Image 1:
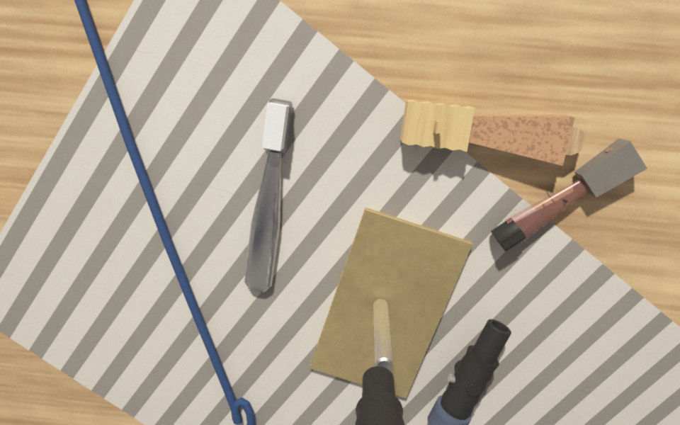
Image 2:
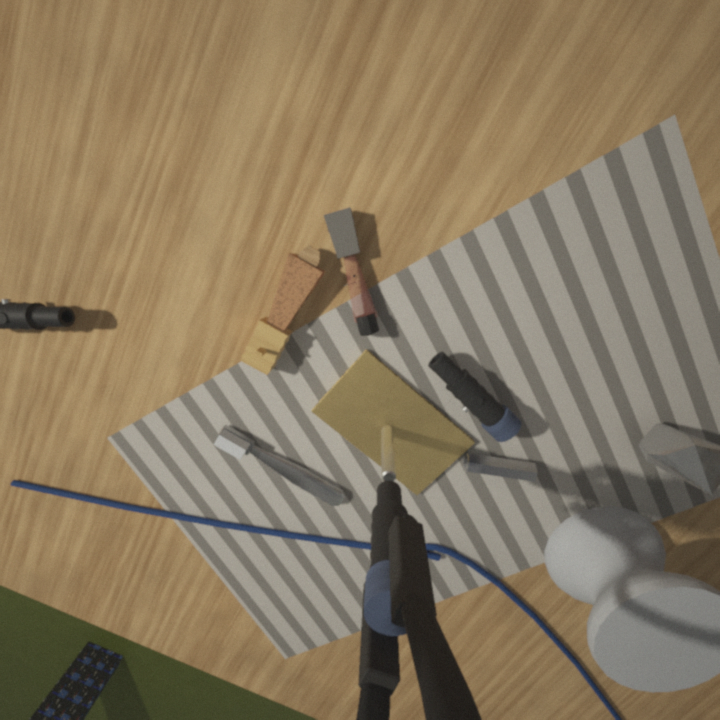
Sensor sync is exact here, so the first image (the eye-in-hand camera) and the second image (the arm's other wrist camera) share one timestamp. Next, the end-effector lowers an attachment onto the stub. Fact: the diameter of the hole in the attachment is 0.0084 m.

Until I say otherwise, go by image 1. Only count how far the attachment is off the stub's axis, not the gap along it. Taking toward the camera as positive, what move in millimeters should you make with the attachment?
0.9 mm

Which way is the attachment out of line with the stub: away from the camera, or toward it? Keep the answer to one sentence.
It is out of line away from the camera.

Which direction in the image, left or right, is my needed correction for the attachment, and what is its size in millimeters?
Right, 2.8 mm

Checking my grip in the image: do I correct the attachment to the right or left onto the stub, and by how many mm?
Right, 2.8 mm
